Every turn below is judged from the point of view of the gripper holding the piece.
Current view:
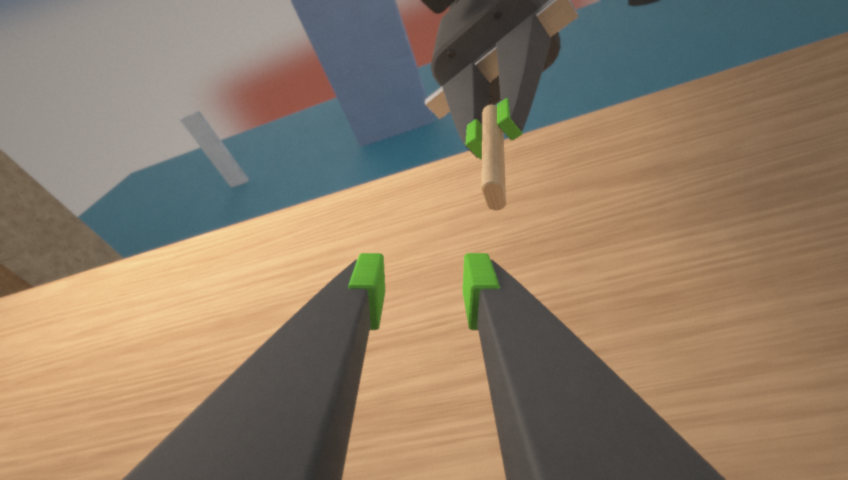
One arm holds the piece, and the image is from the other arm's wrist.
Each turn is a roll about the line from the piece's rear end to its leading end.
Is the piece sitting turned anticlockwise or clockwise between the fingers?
anticlockwise

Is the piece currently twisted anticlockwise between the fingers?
yes
